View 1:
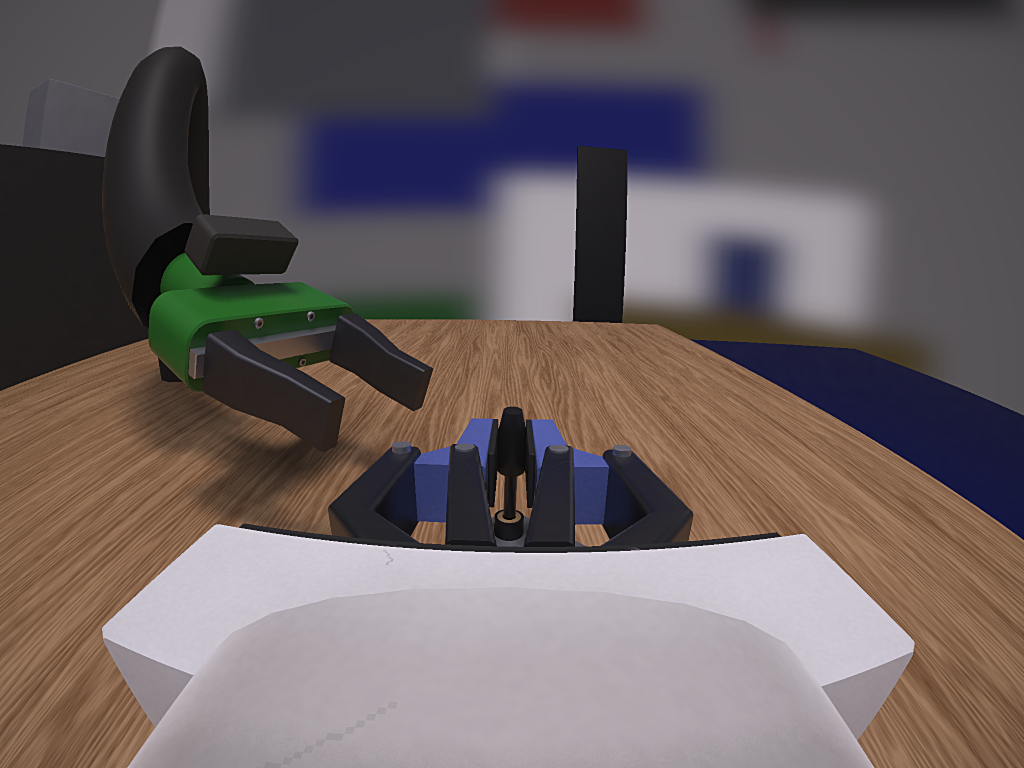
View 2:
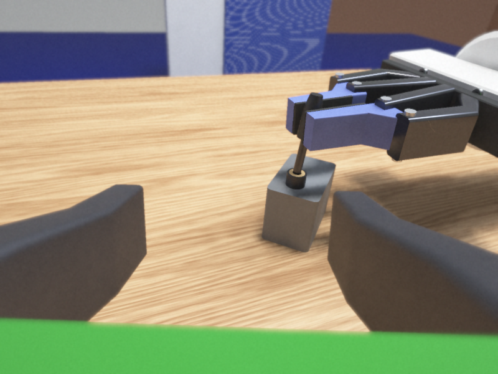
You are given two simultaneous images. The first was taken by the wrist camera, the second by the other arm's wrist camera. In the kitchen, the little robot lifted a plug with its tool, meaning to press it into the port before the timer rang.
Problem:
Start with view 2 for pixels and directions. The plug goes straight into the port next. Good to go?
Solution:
No. Swing the plug's back end 5° left and 3° towards the camera, pivoting on its tip. Then push it straight in.
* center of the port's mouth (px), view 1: (509, 516)
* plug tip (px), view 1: (509, 515)
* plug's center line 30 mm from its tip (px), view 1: (512, 435)
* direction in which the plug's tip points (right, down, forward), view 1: [-0.02, 0.93, 0.35]
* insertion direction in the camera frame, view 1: [-0.02, 0.96, 0.26]
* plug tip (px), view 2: (296, 172)
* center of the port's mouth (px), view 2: (297, 172)
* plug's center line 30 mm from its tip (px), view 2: (312, 112)
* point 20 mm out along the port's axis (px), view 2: (303, 134)
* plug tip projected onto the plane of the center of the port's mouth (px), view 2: (296, 172)
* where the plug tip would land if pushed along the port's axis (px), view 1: (509, 516)
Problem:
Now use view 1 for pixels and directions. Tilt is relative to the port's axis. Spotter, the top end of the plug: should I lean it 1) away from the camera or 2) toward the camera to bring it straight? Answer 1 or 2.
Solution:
1
